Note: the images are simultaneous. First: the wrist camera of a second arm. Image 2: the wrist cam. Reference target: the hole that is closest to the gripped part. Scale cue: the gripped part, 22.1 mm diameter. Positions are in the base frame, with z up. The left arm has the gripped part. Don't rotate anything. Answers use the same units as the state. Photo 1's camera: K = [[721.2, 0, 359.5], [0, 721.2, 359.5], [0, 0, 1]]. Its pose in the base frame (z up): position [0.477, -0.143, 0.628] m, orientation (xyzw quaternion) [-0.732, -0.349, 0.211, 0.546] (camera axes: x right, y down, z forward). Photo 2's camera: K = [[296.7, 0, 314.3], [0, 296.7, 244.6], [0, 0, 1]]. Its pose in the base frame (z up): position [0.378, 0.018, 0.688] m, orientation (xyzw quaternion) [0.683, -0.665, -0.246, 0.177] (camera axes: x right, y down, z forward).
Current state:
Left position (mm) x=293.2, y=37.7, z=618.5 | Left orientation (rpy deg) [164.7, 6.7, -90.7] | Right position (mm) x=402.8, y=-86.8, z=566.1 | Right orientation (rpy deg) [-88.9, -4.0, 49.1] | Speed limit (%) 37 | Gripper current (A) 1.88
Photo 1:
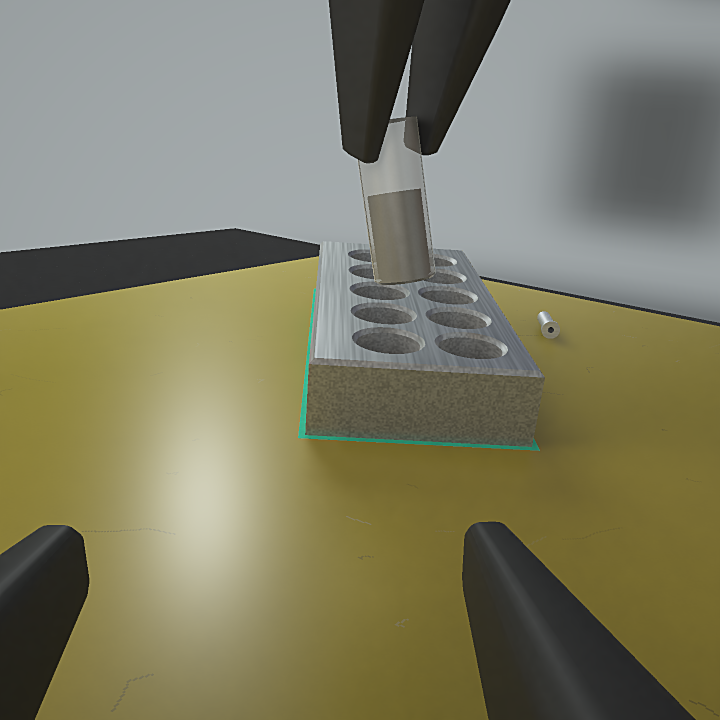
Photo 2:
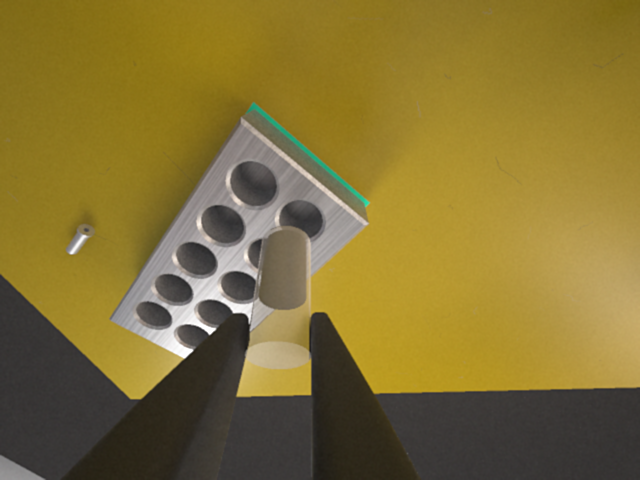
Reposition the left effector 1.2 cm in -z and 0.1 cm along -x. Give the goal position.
x=292.2, y=37.7, z=606.5
